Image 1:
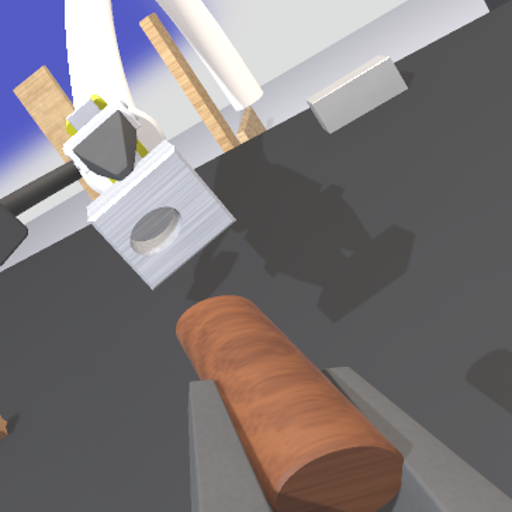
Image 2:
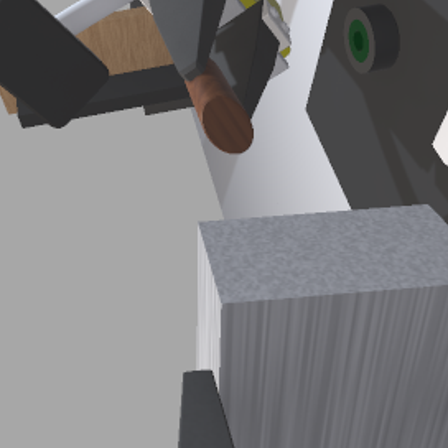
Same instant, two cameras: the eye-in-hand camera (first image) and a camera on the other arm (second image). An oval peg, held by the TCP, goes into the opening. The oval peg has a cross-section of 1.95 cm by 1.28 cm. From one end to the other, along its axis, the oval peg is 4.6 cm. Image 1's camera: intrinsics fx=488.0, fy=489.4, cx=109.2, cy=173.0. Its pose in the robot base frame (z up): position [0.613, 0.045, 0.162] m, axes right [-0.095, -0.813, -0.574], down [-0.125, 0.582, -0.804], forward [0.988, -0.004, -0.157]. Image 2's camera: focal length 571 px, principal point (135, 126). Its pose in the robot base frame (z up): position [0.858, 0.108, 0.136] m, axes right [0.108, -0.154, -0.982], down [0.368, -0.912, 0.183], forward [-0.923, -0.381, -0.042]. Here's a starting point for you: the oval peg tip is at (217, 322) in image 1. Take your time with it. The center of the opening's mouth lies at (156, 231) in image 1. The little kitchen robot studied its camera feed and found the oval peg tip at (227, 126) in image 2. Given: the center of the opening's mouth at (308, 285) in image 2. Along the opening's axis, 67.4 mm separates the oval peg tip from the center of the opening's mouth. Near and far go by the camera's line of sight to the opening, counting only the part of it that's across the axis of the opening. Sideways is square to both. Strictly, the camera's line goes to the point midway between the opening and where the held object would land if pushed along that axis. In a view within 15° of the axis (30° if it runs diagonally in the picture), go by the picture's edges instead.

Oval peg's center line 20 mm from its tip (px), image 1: (256, 374)
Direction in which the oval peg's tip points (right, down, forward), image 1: [-0.14, -0.18, 0.97]
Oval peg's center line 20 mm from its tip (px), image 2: (215, 102)
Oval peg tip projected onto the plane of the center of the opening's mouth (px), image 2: (312, 296)
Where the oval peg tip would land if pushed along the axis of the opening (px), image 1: (162, 228)
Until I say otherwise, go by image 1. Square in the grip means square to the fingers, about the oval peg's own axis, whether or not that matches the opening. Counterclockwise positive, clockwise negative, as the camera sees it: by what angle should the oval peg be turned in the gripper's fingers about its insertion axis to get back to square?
-6°
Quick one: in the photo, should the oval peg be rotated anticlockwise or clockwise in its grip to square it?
It should be rotated clockwise in its grip.
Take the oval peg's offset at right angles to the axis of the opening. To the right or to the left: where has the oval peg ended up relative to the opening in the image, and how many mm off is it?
To the right, 2.5 mm
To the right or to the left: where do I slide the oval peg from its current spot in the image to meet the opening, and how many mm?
To the left, 2.5 mm
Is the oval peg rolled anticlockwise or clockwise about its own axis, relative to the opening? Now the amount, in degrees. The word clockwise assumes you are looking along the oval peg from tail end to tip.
32° clockwise
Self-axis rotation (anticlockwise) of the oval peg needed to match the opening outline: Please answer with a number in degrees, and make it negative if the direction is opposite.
32
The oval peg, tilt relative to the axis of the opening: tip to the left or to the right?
Left
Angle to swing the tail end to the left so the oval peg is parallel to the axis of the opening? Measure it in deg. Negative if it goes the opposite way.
4
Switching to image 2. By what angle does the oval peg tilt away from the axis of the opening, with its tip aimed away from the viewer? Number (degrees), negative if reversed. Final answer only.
-4
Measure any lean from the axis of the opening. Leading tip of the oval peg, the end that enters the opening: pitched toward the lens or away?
Toward the lens
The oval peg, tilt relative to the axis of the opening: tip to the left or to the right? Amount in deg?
0°
